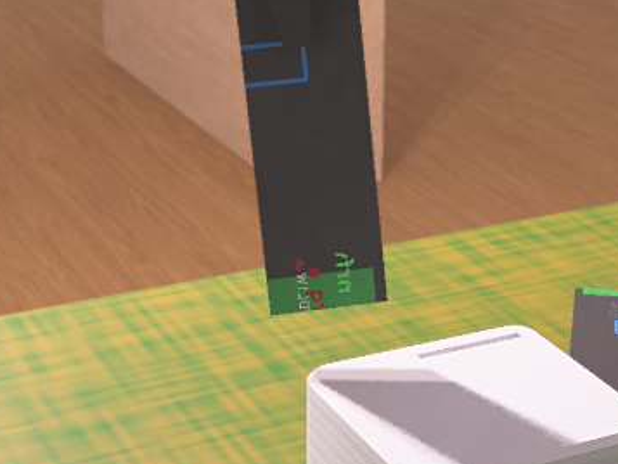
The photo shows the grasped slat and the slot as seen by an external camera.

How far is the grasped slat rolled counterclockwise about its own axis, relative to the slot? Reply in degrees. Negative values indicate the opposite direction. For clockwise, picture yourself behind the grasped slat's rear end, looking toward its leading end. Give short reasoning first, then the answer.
Across its leading end, its midline runs from [270, 314] to [387, 300]
Matched to the slot, that would run from [274, 321] to [381, 293]
So it's rolled about 21° clockwise
Answer: -21
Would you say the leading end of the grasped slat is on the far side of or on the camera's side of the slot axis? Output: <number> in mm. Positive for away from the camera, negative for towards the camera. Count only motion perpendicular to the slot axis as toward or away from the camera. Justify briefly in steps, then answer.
Leading end at [329, 307], slot at [470, 345]
Gap along the axis ≈ 11.6 mm
Pushed straight in, it lands at [329, 351]
Its miss has a component of 6.8 px towards the camera
Scale that way ≈ 1.76 px/mm
Offset = 6.8 / 1.76 = 3.9 mm
Answer: -3.9
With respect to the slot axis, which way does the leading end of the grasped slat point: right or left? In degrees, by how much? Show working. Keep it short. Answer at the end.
Leading end at [329, 307]
50 mm back along its center line: [308, 106]
If it were straight, that would be at [330, 109]
The difference has a component of 22.6 px left
At about 4.31 px/mm, that's 22.6 / 4.31 = 5.2 mm
Its rear end leans asin(5.2 / 50) = 6° that way, so its leading end points right
Answer: Right, 6°
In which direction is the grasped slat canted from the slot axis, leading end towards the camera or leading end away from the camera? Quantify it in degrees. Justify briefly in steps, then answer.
If it were straight, the grasped slat would be seen about 66° from end-on
It's seen about 70° from end-on
Its rear end leans 70 - 66 = 4° away from the camera, so its leading end points towards the camera
Answer: Towards, 4°
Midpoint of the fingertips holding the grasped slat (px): [296, 38]
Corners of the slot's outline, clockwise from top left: [415, 354], [517, 332], [523, 336], [420, 358]
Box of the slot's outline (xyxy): [415, 332, 523, 358]
